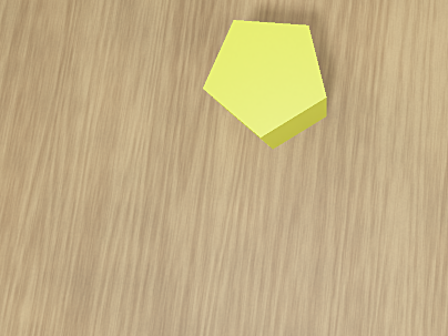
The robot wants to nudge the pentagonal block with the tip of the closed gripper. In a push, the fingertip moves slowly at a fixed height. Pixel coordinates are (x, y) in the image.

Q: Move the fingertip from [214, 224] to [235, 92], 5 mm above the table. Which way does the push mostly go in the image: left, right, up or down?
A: up

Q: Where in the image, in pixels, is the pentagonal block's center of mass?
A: [272, 85]

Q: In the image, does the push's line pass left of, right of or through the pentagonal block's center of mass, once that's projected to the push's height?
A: Left of it

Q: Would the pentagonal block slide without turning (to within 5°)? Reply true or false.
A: false
